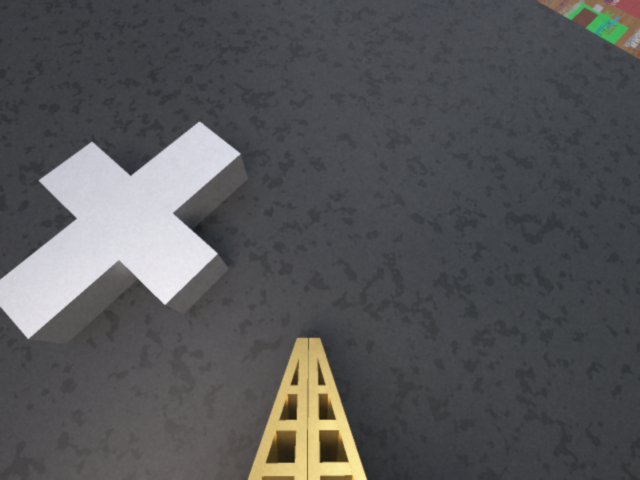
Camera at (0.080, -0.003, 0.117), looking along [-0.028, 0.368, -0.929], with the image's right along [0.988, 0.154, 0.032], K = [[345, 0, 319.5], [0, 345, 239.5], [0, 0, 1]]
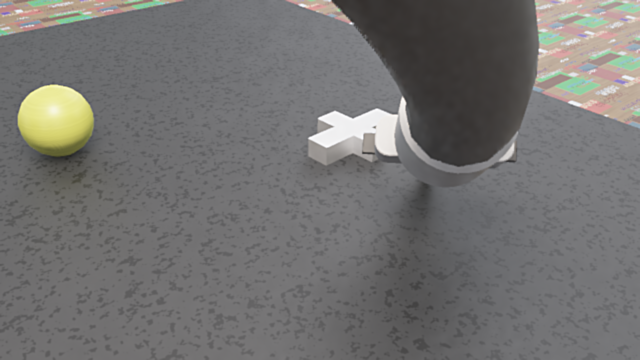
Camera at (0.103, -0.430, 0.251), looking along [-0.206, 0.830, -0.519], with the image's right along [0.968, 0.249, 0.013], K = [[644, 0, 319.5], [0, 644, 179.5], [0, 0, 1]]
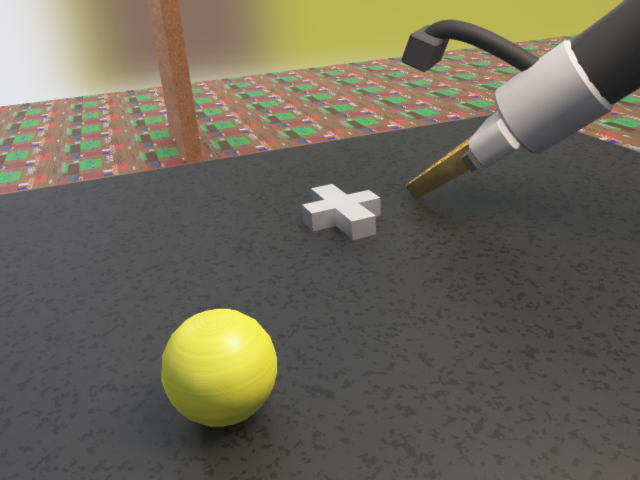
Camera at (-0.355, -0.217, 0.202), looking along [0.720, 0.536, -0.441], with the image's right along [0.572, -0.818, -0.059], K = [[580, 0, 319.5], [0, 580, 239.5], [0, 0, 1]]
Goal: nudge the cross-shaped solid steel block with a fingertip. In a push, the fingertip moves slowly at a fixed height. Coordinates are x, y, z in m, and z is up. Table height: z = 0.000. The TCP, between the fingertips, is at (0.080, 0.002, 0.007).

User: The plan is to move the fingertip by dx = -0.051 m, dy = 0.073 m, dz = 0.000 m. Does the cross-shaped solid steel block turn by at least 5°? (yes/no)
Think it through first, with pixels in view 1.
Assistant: The push goes from (308, 356) to (208, 135).
In view 1, it goes mostly up.
The center of mass is at (136, 226).
The push's line passes right of the center of mass.
Pushing up, right of the center of mass, turns it counterclockwise.
Answer: yes
